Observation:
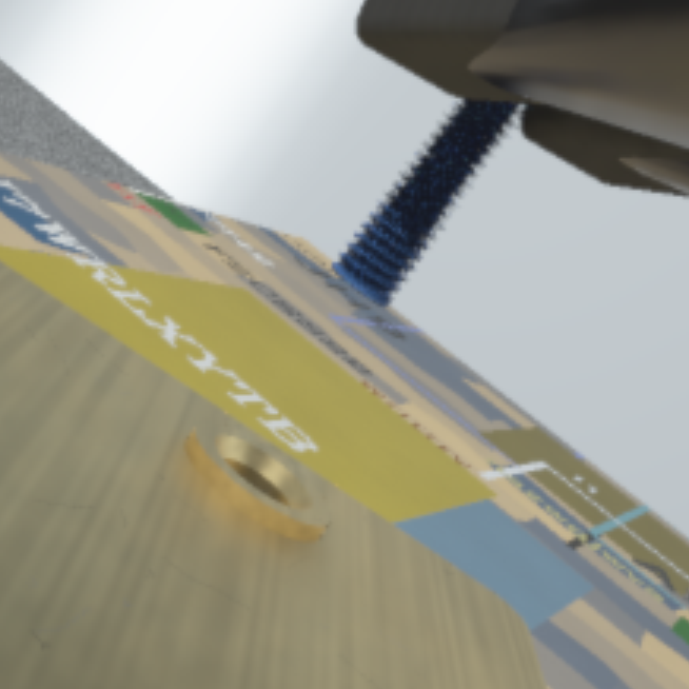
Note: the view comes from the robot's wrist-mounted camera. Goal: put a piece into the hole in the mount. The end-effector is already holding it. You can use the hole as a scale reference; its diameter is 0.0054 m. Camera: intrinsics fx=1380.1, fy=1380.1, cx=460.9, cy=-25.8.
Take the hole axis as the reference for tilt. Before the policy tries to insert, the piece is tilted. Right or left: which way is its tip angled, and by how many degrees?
Left, 2 degrees
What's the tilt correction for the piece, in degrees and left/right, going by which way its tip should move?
2° right
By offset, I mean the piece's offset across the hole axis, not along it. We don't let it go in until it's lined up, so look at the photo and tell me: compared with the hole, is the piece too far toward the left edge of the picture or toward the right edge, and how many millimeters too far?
Toward the left edge, 1.7 mm
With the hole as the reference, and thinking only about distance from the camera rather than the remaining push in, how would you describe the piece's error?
Further from the camera than the target
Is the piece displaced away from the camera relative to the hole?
Yes
